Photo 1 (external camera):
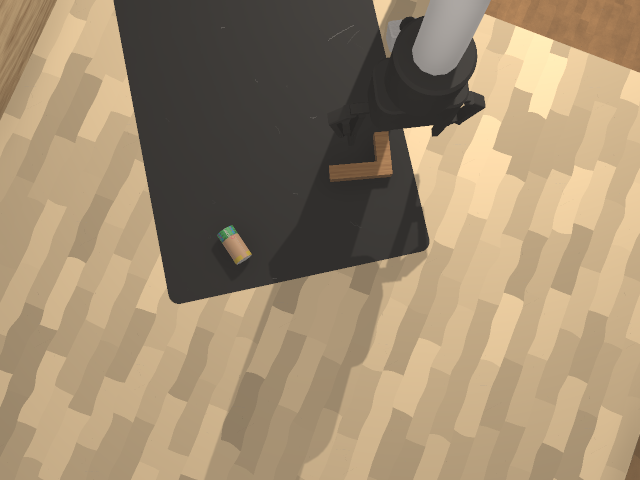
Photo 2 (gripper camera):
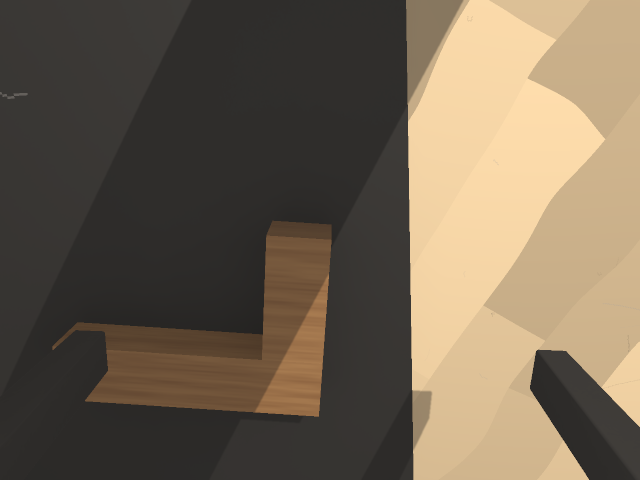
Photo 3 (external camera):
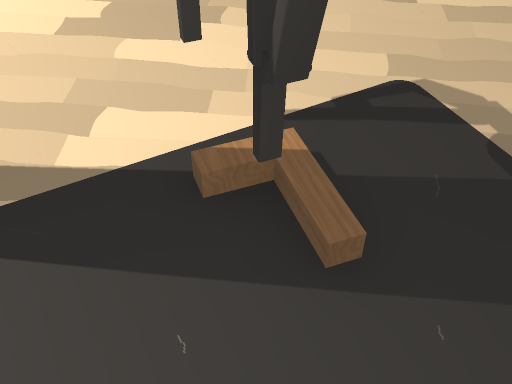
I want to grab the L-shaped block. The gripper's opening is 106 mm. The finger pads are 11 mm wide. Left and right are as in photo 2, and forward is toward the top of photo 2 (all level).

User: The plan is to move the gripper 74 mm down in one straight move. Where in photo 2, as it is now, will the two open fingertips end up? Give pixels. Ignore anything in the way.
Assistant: (184, 258) and (462, 269)

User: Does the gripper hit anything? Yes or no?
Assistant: Yes

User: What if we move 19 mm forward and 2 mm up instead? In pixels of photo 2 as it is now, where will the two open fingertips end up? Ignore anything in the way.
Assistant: (93, 285) and (545, 304)

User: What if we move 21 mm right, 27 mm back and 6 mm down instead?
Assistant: (204, 430) and (593, 447)
